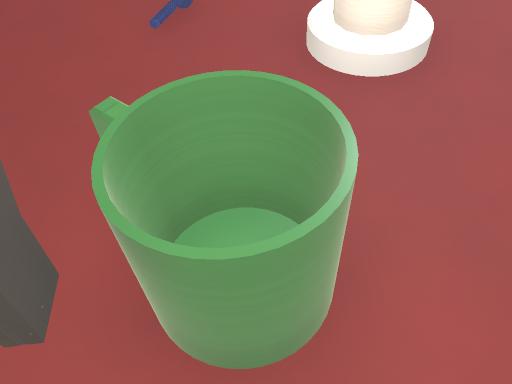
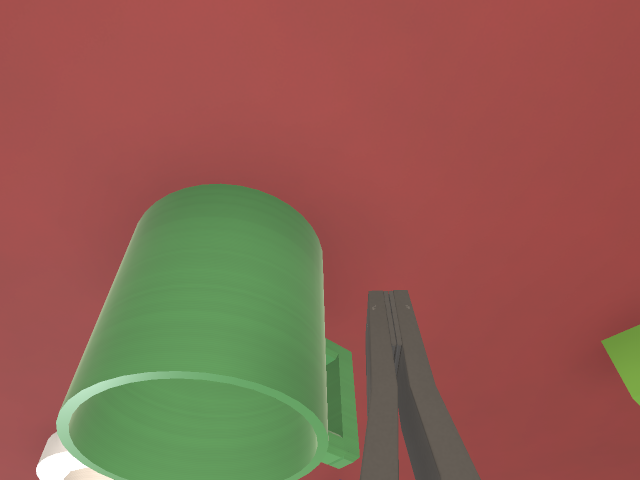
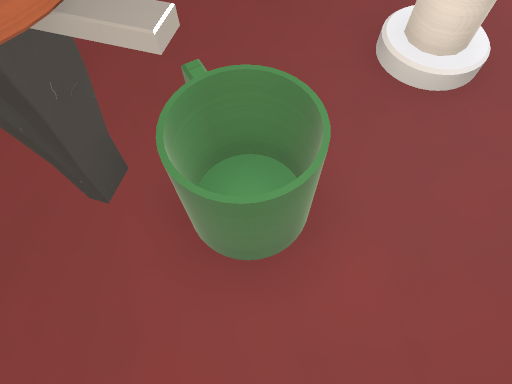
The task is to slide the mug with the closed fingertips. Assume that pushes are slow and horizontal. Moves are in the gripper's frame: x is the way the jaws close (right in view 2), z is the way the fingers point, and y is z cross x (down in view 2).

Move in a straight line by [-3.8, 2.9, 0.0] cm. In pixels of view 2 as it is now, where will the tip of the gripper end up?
[264, 374]

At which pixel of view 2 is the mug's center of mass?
[230, 328]

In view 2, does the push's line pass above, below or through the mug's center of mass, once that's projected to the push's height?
Through it

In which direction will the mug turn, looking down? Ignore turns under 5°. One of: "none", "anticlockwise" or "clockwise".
none

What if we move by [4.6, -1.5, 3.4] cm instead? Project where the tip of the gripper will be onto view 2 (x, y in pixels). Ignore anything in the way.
[518, 199]

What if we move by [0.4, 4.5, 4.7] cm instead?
[375, 296]

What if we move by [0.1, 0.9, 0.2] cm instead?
[386, 328]

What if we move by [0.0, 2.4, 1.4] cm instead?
[375, 327]
